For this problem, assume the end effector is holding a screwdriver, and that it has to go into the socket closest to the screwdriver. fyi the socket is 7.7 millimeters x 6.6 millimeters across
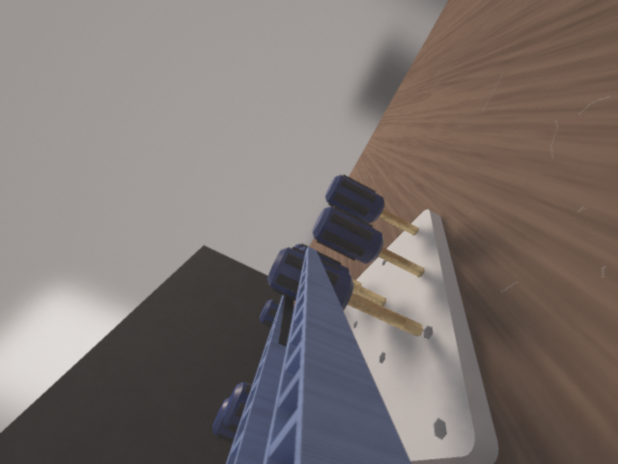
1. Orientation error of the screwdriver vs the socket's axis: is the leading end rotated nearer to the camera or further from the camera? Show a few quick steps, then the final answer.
If it were straight, the screwdriver would be seen about 56° from end-on
It's seen about 63° from end-on
Its tail end leans 63 - 56 = 7° further from the camera, so its leading end points nearer to the camera
Final answer: Nearer
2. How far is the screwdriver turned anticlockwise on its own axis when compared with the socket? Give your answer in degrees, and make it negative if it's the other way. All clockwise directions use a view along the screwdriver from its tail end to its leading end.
13
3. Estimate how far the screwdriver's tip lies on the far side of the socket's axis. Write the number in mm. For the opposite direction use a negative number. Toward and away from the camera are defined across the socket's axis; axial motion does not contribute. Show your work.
Leading end at (420, 330), socket at (428, 332)
Gap along the axis ≈ 5.1 mm
Pushed straight in, it lands at (428, 334)
Its miss has a component of 1.1 px nearer to the camera
Scale that way ≈ 1.26 px/mm
Offset = 1.1 / 1.26 = 0.9 mm
Final answer: -0.9
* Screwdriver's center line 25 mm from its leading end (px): (376, 311)
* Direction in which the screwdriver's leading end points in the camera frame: [0.91, 0.41, -0.02]
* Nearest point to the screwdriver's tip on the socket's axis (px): (419, 328)
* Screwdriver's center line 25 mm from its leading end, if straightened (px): (379, 311)
